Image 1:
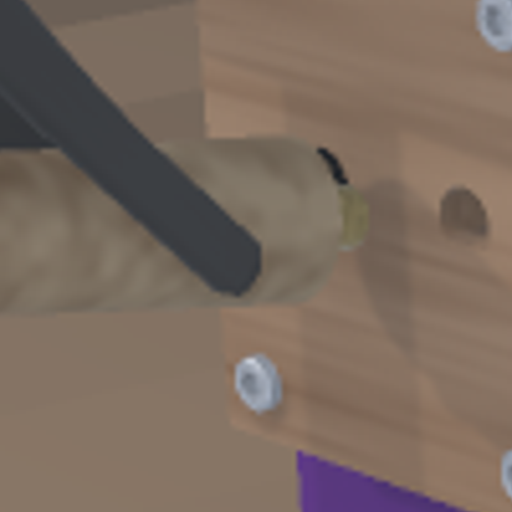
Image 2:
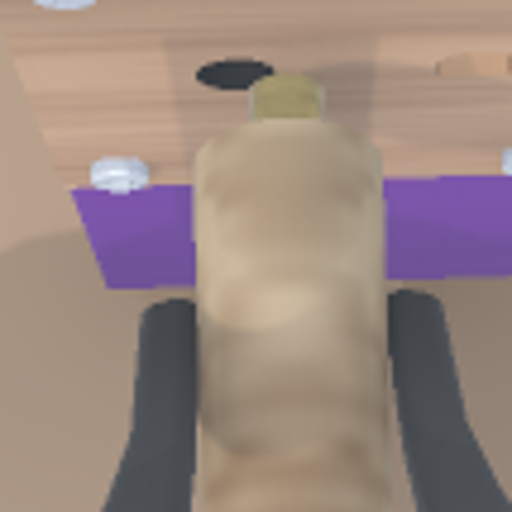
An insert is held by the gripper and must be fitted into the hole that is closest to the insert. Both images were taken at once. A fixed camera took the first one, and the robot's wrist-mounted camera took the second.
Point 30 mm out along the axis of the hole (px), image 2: (247, 462)
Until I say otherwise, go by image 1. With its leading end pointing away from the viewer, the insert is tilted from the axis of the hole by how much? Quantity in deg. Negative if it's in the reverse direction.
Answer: 3.7
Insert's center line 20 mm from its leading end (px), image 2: (292, 325)
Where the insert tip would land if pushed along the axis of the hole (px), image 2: (285, 83)
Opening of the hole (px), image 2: (236, 75)
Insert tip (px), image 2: (285, 92)
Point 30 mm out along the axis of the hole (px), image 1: (45, 266)
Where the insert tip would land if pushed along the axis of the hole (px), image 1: (354, 214)
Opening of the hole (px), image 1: (325, 182)
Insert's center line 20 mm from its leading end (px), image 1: (163, 226)
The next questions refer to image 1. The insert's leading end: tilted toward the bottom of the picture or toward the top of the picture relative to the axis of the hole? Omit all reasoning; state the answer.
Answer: Down
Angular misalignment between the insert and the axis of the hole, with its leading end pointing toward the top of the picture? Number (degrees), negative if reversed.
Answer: -10.7
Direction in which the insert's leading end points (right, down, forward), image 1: [0.74, -0.13, 0.67]
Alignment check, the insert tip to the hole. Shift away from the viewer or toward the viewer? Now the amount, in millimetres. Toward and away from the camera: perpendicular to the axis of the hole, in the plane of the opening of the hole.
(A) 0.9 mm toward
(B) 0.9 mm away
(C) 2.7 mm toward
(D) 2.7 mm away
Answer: D
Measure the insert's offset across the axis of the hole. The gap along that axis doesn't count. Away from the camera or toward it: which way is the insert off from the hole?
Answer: toward
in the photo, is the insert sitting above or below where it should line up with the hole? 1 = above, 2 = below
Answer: 2
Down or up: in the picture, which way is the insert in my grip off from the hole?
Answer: down
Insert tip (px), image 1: (348, 216)
